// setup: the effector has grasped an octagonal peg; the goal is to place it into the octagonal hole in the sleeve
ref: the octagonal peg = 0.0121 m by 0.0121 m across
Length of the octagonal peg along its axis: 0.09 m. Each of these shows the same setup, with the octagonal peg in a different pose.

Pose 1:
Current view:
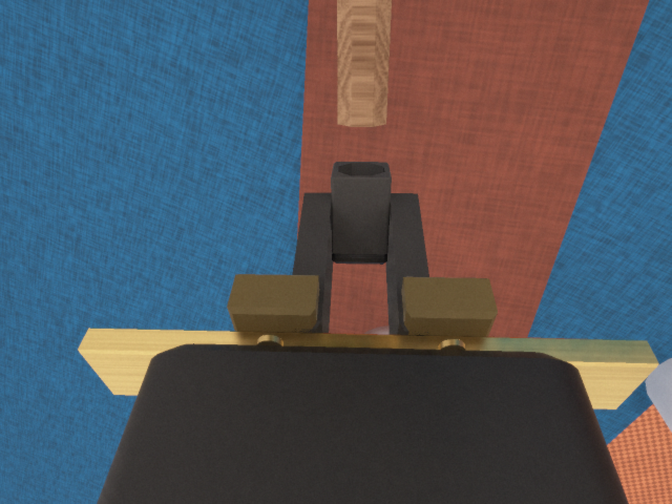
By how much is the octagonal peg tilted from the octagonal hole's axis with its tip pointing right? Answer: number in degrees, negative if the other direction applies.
0.0

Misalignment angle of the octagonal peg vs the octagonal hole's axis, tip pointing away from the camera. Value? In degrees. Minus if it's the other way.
0.1
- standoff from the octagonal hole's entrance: 0.0122 m

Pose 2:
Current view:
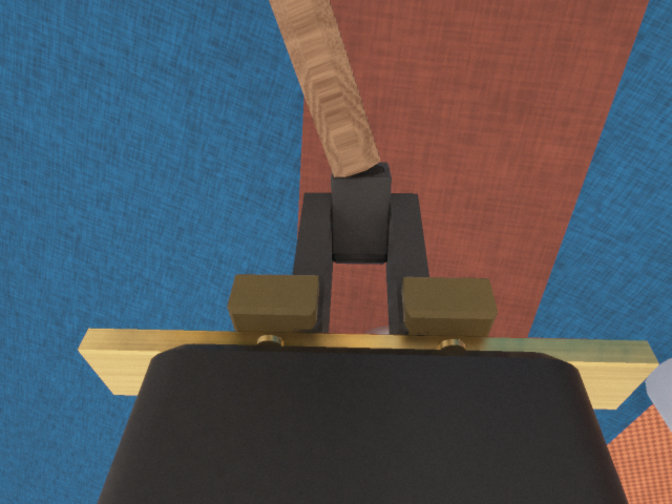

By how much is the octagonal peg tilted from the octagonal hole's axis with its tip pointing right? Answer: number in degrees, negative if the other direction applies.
19.4

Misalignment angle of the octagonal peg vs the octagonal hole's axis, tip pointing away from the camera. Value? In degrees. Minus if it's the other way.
-1.0
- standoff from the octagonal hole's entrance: 0.0022 m

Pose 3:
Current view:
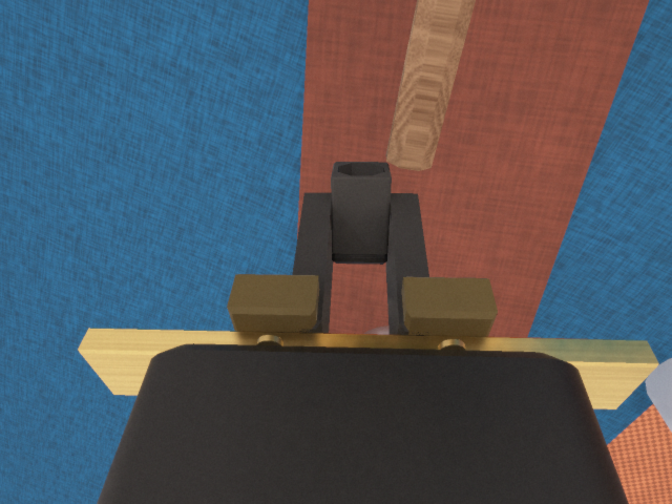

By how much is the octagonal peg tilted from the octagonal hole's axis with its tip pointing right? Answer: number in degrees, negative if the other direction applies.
-8.5

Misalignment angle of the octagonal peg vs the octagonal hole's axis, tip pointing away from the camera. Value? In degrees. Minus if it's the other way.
6.2
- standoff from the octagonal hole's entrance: 0.0013 m

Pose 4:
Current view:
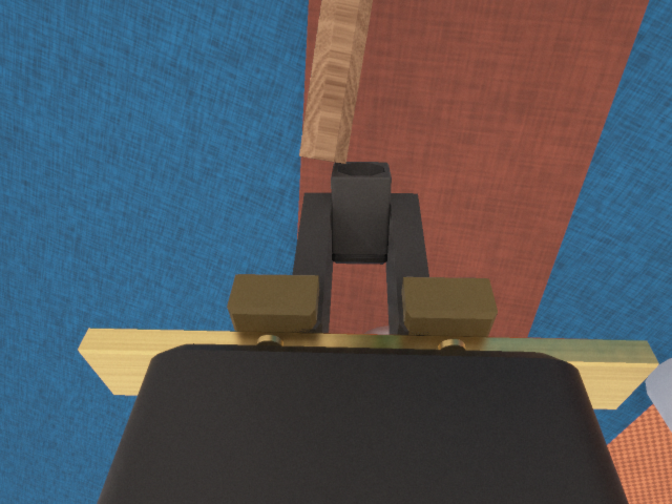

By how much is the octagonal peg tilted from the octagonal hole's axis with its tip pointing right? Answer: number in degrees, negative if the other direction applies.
-9.5

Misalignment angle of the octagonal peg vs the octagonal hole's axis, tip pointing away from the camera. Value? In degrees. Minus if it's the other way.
-15.9
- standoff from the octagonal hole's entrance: 0.0027 m

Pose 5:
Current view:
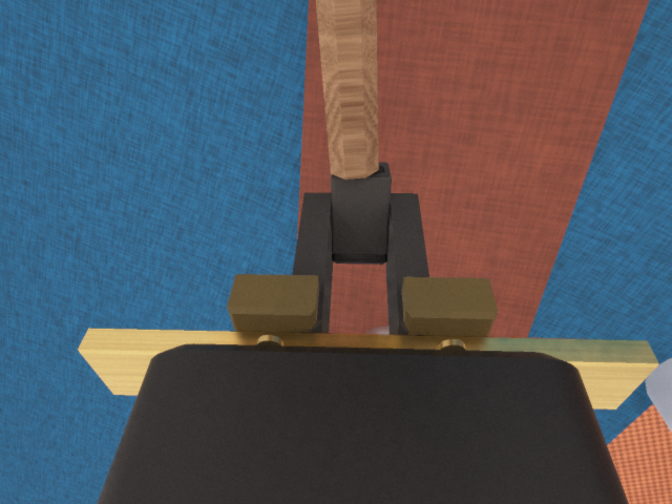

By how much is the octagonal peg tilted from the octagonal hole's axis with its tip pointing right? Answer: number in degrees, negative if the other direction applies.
3.1

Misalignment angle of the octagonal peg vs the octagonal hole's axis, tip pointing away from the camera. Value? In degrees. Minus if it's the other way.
11.1
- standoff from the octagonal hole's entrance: 0.0017 m

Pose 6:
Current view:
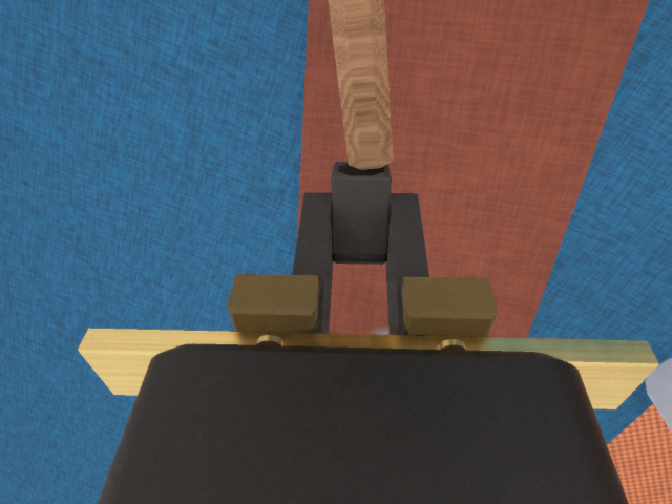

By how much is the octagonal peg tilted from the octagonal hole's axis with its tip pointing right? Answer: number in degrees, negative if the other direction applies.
6.2

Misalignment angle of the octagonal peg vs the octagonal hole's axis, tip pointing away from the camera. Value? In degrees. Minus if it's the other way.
11.2
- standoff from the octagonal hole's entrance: 0.0016 m

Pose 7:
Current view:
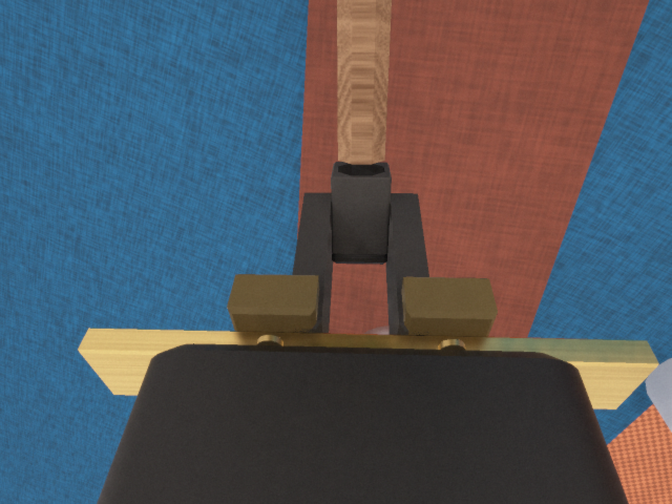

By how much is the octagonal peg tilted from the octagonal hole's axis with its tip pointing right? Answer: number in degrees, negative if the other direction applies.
0.0

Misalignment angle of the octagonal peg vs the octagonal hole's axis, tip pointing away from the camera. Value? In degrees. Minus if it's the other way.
0.0
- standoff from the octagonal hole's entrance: 0.0030 m

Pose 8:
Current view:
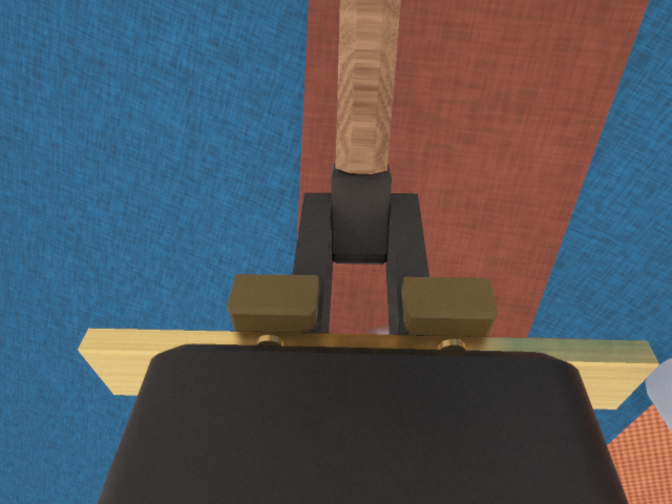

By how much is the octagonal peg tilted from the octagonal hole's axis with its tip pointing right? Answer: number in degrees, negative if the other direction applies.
-2.0

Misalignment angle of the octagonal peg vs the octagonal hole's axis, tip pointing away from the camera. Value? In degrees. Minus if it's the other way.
0.0
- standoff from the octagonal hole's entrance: 0.0040 m
